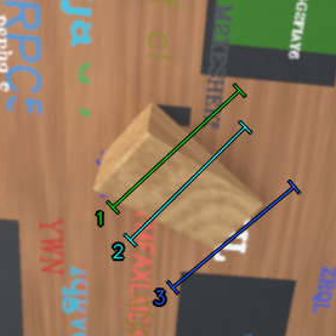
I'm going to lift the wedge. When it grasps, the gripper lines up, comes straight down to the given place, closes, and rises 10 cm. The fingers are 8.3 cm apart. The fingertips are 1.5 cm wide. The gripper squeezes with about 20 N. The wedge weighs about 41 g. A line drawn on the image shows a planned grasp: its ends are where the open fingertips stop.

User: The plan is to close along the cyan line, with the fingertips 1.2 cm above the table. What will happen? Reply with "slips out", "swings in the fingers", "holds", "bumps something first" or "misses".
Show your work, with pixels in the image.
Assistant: Open fingertips: (130, 240) and (245, 127)
Way in: clear.
The fingers overlap it by 1.7 cm from their tips.
Width at the pads: 3.5 cm
Once gripped, the pads press on it head-on.
Weight: about 41 g
Center of mass: (168, 175), 1.1 cm horizontally from the middle of where it's gripped
The pads can hold that.
Answer: holds
